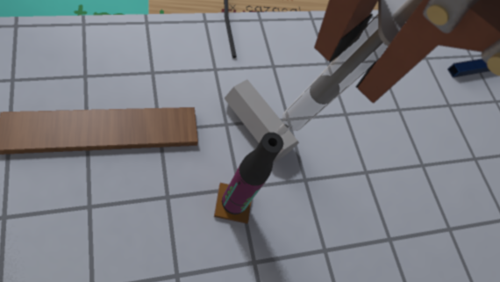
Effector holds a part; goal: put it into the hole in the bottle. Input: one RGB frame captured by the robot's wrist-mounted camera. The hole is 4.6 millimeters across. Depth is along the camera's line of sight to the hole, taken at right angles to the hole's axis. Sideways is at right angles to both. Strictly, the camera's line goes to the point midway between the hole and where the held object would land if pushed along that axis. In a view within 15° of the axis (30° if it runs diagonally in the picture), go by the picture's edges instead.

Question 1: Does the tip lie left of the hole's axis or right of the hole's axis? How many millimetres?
0 mm
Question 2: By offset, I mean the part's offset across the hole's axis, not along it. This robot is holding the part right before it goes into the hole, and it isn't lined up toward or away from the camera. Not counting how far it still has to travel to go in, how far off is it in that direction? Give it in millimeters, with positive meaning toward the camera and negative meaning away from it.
-1 mm
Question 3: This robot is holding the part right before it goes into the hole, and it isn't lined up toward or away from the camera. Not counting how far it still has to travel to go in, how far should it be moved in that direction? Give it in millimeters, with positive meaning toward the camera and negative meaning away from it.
+1 mm
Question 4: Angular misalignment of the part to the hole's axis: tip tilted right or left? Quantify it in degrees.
7° left
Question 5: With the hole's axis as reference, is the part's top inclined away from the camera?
No
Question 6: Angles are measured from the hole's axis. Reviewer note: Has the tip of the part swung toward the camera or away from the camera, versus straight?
The tip has swung 2° away from the camera.
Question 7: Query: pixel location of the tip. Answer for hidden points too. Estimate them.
[280, 132]
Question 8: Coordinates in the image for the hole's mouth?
[272, 142]
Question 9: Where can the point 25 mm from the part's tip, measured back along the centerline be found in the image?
[303, 110]
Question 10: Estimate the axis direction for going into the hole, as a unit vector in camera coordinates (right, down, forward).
[-0.18, 0.49, 0.85]
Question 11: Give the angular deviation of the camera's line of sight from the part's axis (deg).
31
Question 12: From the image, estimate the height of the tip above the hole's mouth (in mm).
9
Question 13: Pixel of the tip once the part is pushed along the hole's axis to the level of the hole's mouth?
[274, 140]
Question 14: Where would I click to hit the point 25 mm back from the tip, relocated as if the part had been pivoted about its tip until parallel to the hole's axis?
[297, 105]
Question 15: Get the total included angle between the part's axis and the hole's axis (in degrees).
7
